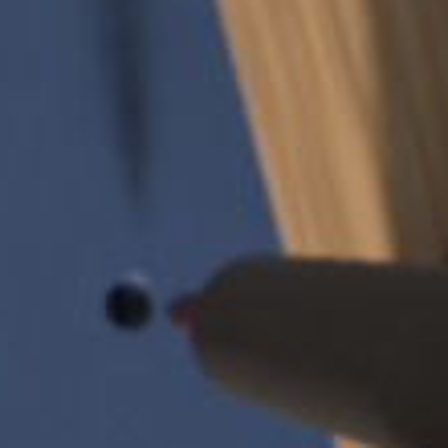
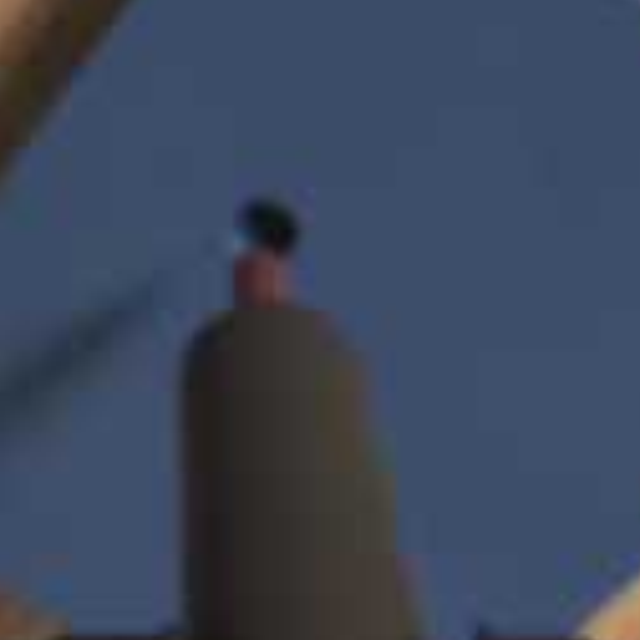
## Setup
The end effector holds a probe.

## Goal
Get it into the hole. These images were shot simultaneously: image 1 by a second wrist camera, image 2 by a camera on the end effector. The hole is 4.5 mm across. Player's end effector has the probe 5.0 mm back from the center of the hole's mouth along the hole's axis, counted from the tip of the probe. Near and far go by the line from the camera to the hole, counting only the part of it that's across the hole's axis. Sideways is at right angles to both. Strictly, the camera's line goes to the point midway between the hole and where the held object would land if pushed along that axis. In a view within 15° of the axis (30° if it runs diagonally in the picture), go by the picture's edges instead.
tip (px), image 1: [167, 307]
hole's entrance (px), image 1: [130, 303]
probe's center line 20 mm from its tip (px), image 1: [264, 328]
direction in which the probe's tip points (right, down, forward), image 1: [-0.23, -0.16, 0.96]
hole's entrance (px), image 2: [264, 233]
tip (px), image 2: [252, 243]
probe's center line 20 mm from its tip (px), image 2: [270, 388]
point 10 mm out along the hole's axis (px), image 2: [244, 294]
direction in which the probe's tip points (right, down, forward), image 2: [-0.18, -0.50, 0.85]
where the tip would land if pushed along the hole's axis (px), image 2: [262, 214]
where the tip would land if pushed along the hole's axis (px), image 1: [142, 312]
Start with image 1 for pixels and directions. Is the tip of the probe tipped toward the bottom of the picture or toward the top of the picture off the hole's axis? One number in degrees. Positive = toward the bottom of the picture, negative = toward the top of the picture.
-8
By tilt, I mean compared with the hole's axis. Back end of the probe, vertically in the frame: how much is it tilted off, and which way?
8°, down
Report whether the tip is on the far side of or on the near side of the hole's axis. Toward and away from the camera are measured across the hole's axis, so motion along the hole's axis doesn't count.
far side
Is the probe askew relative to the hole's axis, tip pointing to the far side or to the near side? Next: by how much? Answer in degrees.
8° to the far side
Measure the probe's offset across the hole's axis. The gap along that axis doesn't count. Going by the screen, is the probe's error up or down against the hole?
The error is down on the screen.
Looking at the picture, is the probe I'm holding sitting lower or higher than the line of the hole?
lower
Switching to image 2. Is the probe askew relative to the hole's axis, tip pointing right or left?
left
